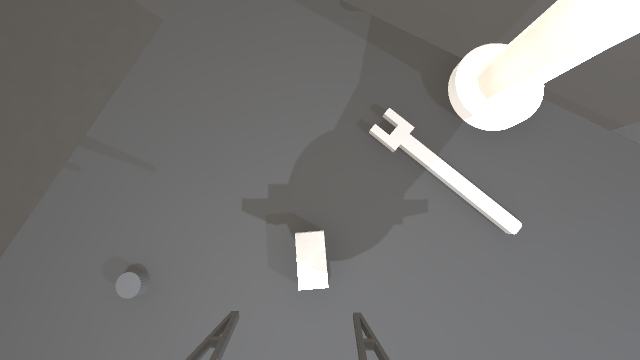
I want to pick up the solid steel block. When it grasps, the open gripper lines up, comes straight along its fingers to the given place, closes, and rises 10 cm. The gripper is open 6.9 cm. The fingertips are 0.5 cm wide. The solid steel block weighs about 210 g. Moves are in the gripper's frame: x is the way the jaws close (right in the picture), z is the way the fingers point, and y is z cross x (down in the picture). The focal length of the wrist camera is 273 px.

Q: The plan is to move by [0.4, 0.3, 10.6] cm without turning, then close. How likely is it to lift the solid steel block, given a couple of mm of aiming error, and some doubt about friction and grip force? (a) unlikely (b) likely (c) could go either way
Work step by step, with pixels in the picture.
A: Open fingertips: [276, 243] and [346, 243]
Their height above the table: 0.8 cm
Way in: clear.
The fingers overlap it by 1.3 cm from their tips.
Width at the pads: 2.8 cm
Once gripped, the pads press on it about 5° from head-on.
Weight: about 210 g
Center of mass: [311, 258]
The pads can hold that.
Answer: b
